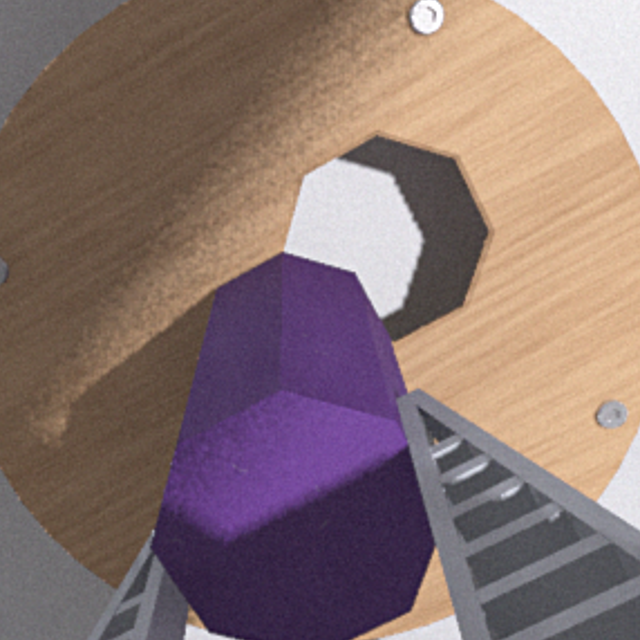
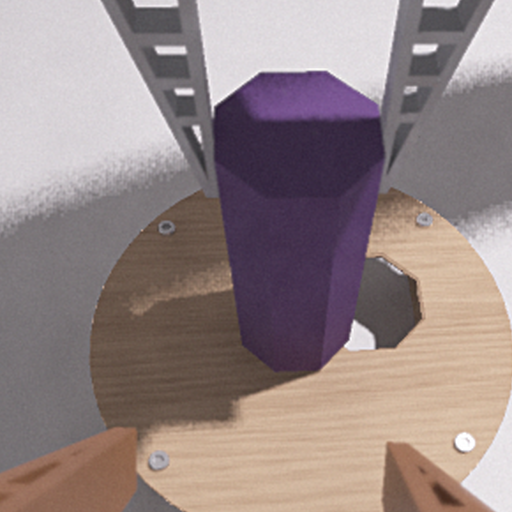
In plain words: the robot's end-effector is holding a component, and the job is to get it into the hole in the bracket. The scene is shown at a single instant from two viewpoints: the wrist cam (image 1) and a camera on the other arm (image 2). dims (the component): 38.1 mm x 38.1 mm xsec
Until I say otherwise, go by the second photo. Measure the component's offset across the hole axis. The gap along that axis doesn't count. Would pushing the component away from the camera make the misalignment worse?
No

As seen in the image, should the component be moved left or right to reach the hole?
Right

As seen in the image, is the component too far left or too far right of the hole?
Too far left
